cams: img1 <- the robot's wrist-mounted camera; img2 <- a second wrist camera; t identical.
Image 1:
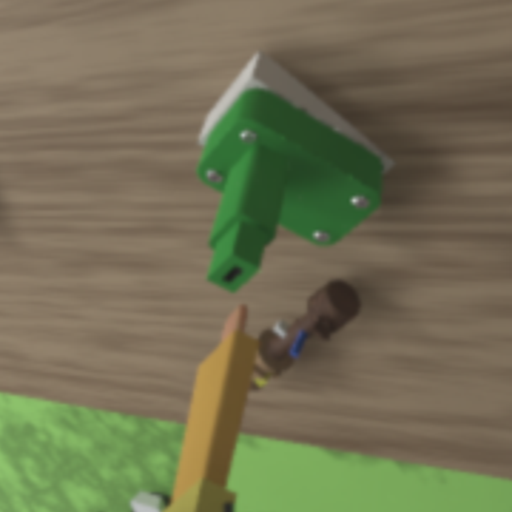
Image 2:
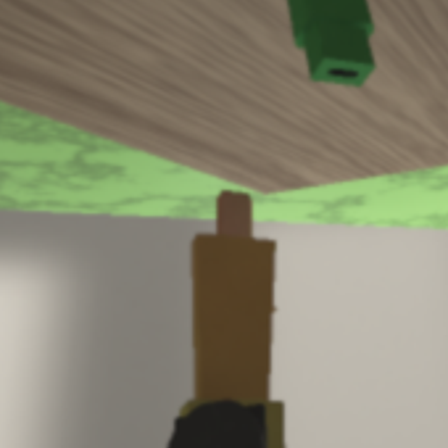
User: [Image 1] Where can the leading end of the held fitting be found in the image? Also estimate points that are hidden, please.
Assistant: (237, 312)
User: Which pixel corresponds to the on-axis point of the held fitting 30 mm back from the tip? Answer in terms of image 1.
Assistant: (203, 470)
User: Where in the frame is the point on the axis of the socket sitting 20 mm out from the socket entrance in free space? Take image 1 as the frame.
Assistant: (213, 349)
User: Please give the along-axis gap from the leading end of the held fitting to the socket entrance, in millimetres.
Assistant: 27 mm
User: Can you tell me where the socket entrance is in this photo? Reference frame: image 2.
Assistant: (343, 73)
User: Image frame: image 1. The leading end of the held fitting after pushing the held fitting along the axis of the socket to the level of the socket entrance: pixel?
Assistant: (262, 206)
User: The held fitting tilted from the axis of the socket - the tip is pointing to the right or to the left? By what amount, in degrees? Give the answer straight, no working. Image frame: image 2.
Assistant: right, 5°
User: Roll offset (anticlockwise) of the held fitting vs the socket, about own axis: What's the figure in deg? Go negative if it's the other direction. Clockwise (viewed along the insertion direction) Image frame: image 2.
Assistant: 2
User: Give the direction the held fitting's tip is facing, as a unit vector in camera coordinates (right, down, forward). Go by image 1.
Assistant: [0.14, -0.55, 0.83]
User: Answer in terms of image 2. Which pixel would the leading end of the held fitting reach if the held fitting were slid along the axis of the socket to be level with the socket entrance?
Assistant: (224, 77)
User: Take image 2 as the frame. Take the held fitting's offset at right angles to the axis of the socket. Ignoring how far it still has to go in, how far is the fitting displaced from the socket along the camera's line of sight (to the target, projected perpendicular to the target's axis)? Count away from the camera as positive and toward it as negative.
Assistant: -5 mm
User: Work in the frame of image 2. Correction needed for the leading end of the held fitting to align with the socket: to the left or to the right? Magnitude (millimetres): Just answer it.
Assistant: right, 25 mm
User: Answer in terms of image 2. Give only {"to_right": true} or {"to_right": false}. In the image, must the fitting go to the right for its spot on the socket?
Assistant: {"to_right": true}
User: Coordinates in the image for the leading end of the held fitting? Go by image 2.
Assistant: (234, 192)
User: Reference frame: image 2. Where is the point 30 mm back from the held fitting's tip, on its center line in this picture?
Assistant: (232, 367)
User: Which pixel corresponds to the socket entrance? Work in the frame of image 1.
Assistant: (232, 274)
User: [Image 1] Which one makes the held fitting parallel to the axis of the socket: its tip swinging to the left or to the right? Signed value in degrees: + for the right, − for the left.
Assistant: 1
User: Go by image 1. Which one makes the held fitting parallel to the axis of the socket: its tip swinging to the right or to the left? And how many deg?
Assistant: right, 1°
